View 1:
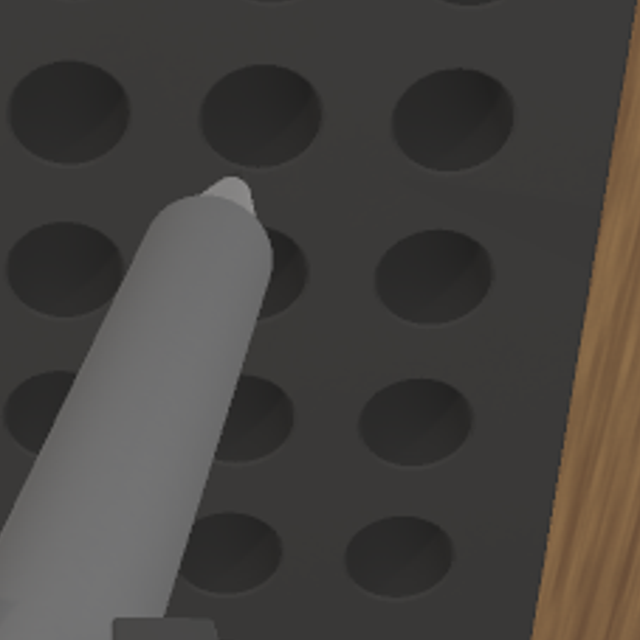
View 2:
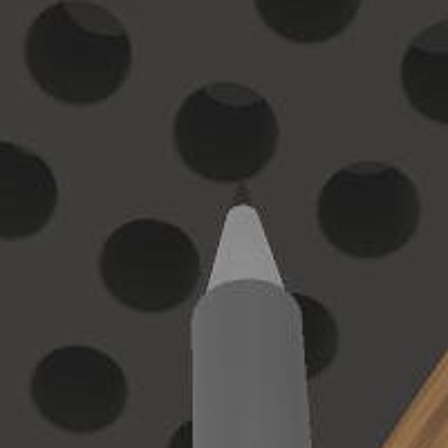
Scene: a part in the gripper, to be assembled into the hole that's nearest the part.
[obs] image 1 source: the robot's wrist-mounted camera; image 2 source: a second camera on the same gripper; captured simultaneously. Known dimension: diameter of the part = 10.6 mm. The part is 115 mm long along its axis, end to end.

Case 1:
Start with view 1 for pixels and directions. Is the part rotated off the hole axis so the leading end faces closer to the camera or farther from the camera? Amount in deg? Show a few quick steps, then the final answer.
Leading end at [239, 175]
50 mm back along its center line: [150, 400]
If it were straight, that would be at [290, 555]
The difference has a component of 147.5 px closer to the camera
At about 11.02 px/mm, that's 147.5 / 11.02 = 13.4 mm
Its rear end leans asin(13.4 / 50) = 16° that way, so its leading end points farther from the camera
Answer: farther, 16°

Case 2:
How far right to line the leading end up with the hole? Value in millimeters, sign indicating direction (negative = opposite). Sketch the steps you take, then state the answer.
Leading end at [239, 175], hole at [261, 119]
Gap along the axis ≈ 11.1 mm
Pushed straight in, it lands at [231, 112]
Its miss has a component of 28.5 px left
Scale that way ≈ 10.54 px/mm
Offset = 28.5 / 10.54 = 2.7 mm
Answer: 2.7

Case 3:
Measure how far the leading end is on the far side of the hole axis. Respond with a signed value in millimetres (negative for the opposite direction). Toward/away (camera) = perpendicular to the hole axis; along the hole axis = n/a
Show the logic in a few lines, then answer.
View 1: leading end at [239, 175], hole at [261, 119]
View 2: leading end at [241, 185], hole at [226, 133]
Let g be the gap along the axis, d the offset away from view 1's camera, and s the offset to the right in view 1
s ≈ -2.7 mm
In view 1 it looks 4.8 mm out along the axis: 0.53 g + 0.85 d + 0.01 s = 4.8
In view 2 it looks 5.1 mm out along the axis: 0.32 g - 0.94 d - 0.15 s = 5.1
Solving: g = 11.1 mm, d = -1.2 mm
Answer: -1.2

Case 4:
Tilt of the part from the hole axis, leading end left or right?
right
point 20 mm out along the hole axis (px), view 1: [279, 237]
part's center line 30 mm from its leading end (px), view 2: [249, 383]
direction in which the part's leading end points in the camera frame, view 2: [-0.04, -0.69, 0.72]
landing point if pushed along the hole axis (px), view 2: [245, 151]

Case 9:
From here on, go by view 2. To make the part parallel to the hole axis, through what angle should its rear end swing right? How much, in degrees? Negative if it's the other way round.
-6

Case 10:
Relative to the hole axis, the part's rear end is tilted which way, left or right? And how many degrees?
right, 6°
